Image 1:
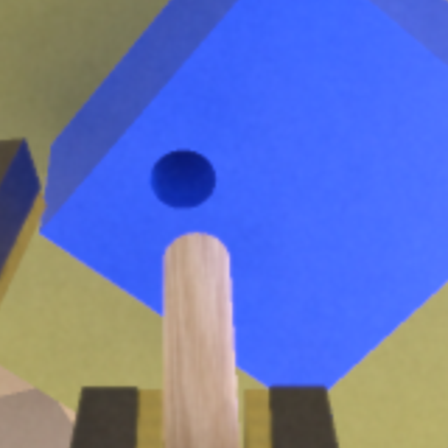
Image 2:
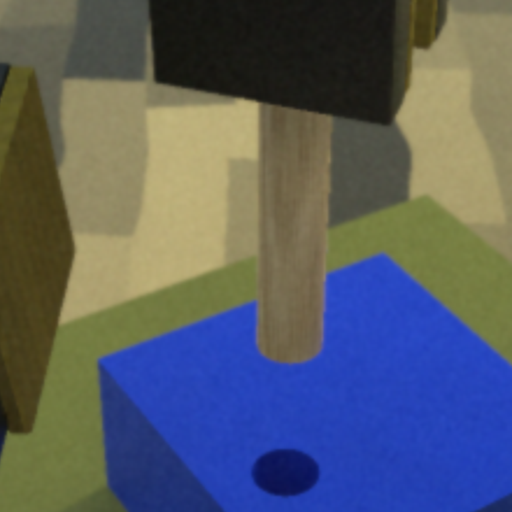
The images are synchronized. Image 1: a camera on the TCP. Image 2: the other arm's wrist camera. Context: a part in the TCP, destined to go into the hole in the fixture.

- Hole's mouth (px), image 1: [183, 179]
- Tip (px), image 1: [196, 261]
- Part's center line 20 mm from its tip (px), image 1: [199, 369]
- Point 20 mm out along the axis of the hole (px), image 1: [181, 272]
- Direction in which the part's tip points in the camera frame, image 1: [0.01, -0.70, 0.71]
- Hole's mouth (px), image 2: [285, 472]
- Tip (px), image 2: [289, 342]
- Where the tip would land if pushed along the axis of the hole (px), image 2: [287, 462]
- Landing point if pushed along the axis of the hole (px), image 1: [196, 177]
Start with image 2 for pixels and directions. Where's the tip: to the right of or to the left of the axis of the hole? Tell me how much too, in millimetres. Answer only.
0.2 mm right
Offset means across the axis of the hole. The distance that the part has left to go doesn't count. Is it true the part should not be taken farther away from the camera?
Yes
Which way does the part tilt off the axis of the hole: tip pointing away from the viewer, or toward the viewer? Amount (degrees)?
1 degree toward
